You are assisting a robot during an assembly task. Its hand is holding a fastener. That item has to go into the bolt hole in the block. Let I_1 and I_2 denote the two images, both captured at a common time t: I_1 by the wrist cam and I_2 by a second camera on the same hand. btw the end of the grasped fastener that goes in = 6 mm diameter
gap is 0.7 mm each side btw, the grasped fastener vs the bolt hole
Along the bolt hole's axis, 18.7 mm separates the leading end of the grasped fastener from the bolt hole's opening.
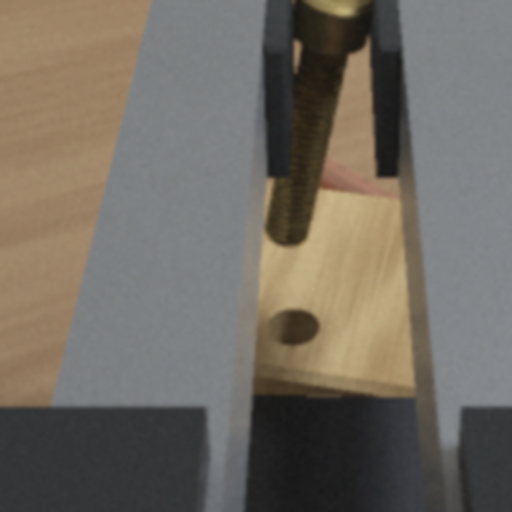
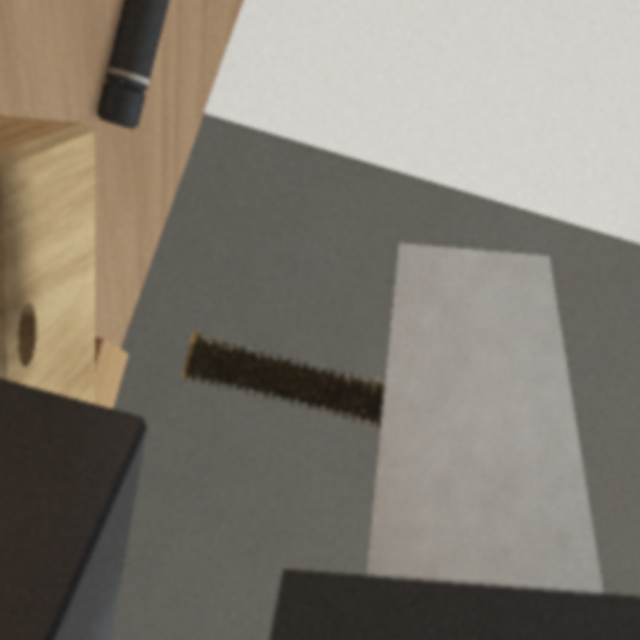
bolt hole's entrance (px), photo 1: (293, 326)
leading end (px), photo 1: (285, 233)
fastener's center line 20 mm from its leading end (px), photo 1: (312, 106)
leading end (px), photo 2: (188, 355)
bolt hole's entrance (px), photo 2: (27, 335)
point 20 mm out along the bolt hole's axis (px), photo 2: (204, 349)
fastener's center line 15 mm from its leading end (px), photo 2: (319, 388)
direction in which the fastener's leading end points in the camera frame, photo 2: [-0.96, -0.24, -0.13]
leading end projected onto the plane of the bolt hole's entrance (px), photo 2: (20, 341)
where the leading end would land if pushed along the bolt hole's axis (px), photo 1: (288, 341)
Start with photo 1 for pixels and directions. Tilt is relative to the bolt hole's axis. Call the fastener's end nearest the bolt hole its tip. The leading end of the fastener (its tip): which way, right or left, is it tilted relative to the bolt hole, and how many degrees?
Left, 10.7°
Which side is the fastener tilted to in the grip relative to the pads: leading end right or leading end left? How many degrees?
10.7° left
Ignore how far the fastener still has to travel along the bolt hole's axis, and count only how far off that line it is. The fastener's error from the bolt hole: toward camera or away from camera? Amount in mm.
Toward camera, 2.7 mm.
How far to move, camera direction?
2.7 mm away from the camera.
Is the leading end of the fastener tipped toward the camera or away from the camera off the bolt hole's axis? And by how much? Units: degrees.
1.0° away
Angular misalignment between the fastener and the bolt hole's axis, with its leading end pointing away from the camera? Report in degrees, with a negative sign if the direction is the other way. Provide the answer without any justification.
+1.0
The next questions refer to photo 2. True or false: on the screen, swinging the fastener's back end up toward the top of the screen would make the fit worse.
False
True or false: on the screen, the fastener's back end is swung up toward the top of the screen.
False
